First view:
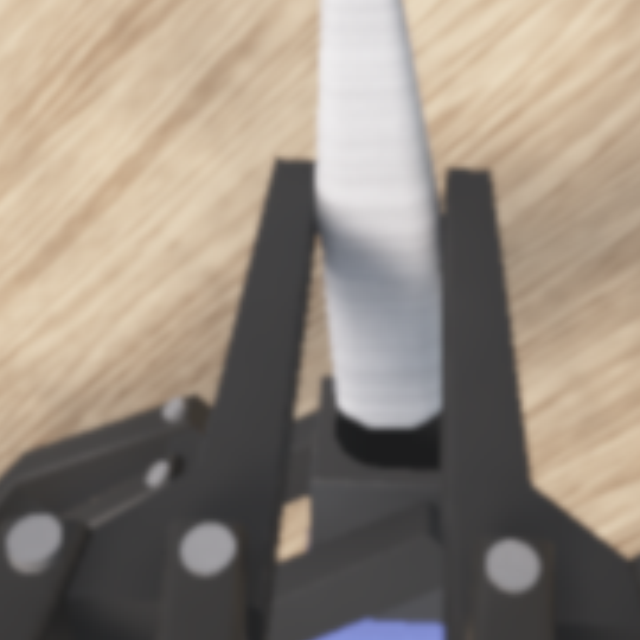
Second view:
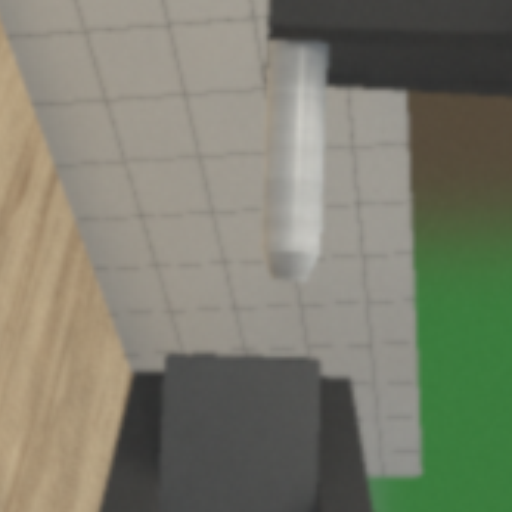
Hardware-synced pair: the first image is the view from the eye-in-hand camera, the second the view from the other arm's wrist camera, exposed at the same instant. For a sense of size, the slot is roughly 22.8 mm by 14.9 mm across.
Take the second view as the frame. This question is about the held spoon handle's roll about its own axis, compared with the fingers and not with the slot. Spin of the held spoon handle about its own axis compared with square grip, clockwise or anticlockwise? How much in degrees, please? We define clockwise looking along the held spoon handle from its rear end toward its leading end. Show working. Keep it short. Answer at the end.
Across its leading end, its midline runs from (271, 278) to (305, 279)
Square in the fingers, that would run from (271, 278) to (305, 279)
So it's rolled about 0°
Final answer: 0°
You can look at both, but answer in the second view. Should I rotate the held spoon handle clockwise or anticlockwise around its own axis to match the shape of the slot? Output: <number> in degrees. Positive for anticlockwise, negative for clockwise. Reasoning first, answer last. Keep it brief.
Across its leading end, its midline runs from (271, 278) to (305, 279)
Matched to the slot, that would run from (271, 278) to (305, 279)
So it's rolled about 0°
Final answer: 0
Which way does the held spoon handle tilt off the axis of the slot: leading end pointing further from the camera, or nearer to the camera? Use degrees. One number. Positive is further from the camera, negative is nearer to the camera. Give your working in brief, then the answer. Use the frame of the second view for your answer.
If it were straight, the held spoon handle would be seen about 94° from end-on
It's seen about 88° from end-on
Its rear end leans 94 - 88 = 6° nearer to the camera, so its leading end points further from the camera
Final answer: 6
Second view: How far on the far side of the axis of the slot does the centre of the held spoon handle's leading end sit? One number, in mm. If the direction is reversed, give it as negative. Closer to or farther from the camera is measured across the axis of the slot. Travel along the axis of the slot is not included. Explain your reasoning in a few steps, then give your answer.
The second view: leading end at (288, 279), slot at (243, 355)
The first view: leading end at (393, 412), slot at (406, 429)
Let g be the gap along the axis, d the offset away from the second view's camera, and s the offset to the right in the second view
s ≈ 6.2 mm
In the second view it looks 11.2 mm out along the axis: 1.0 g + 0.01 d = 11.2
In the first view it looks -2.1 mm across the axis (right is positive): 1.0 d + 0.03 s = -2.1
Solving: g = 11.2 mm, d = -2.3 mm
Final answer: -2.3
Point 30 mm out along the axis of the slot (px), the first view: (418, 291)
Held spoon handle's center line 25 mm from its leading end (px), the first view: (384, 290)
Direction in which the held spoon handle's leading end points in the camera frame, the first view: [0.05, 0.84, 0.54]
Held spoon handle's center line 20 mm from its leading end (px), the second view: (293, 140)
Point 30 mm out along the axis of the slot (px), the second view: (250, 152)
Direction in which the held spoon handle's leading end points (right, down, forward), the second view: [-0.04, 1.00, 0.02]
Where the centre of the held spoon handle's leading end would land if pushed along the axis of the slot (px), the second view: (285, 357)
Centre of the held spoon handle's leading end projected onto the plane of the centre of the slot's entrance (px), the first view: (389, 461)
